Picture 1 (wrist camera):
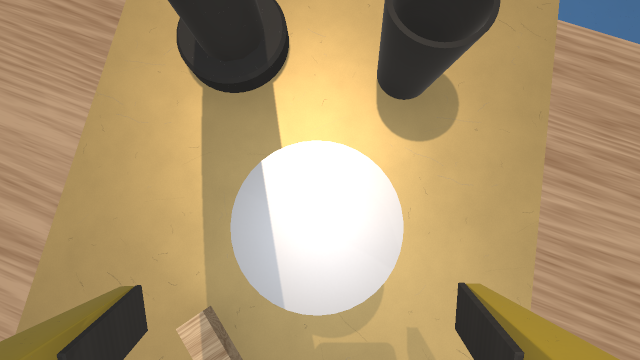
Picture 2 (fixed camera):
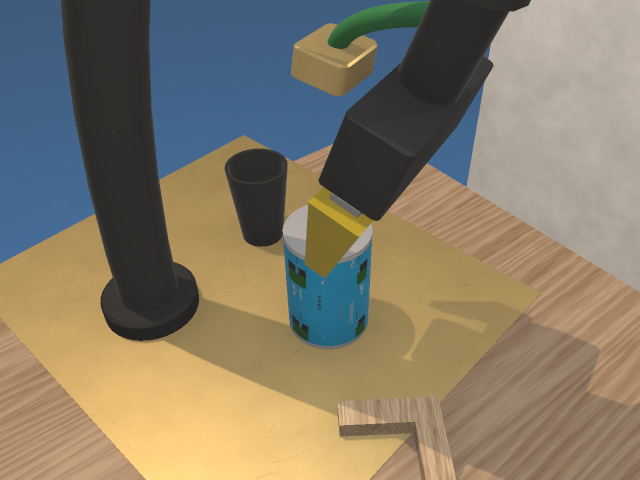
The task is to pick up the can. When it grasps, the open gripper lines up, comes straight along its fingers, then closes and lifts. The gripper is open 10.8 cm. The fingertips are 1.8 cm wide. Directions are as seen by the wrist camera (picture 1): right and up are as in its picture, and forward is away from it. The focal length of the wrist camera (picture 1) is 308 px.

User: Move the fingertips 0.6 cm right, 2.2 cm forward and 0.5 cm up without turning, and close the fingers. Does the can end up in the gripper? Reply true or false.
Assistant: false

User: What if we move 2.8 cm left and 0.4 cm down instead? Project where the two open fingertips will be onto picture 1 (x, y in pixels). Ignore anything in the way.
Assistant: (65, 319) and (374, 317)

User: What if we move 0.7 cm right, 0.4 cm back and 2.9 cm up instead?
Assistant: (158, 225) and (482, 221)
